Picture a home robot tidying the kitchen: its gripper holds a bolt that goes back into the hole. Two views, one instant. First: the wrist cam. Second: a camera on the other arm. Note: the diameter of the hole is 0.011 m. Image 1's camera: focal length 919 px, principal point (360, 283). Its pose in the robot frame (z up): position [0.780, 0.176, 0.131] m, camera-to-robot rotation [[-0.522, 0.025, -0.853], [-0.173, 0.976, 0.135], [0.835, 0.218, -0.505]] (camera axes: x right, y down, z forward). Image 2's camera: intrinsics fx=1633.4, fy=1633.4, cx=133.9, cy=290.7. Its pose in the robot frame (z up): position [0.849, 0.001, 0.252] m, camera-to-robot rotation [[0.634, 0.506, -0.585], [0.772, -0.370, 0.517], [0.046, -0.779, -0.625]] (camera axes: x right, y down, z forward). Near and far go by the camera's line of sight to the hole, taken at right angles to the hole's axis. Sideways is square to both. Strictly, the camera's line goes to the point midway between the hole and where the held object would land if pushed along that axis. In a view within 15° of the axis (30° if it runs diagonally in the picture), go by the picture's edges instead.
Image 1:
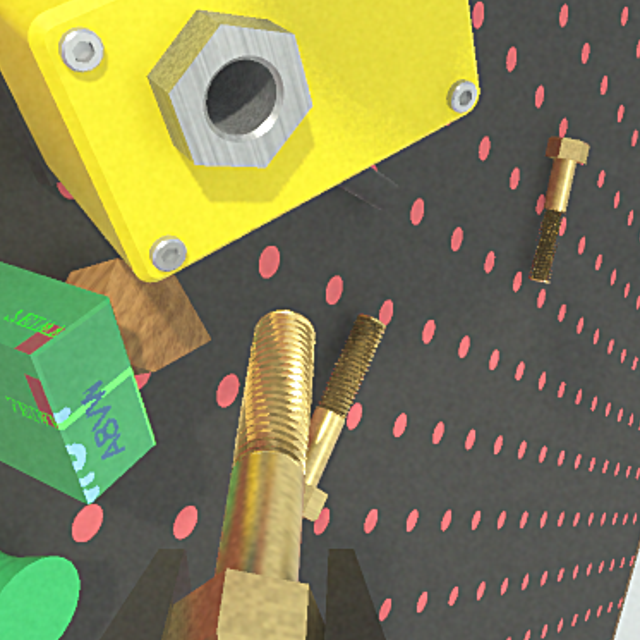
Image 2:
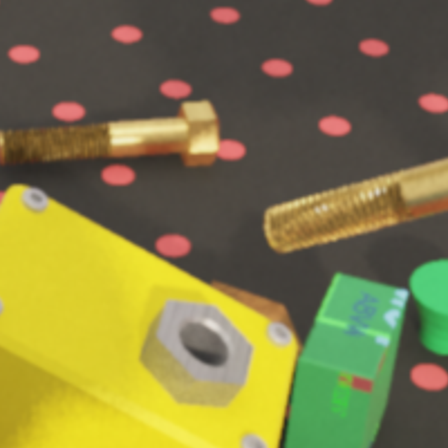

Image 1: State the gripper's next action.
Tilt the bolt's tail end 25° up in the image and 22° farther from the camera, pivoting on its tip. Shift the bolt 22 mm up in the image and 32 mm closer to the camera. Then guide it straight in.
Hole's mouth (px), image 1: (244, 100)
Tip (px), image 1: (284, 334)
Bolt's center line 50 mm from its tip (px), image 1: (254, 593)
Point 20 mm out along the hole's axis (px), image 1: (317, 152)
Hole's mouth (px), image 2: (206, 341)
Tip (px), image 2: (276, 230)
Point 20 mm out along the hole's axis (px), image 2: (257, 274)
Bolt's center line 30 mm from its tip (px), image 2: (404, 196)
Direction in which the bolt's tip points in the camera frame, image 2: [-0.81, 0.21, 0.55]
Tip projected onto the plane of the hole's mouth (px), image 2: (265, 244)
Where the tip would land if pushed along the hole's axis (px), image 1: (271, 319)
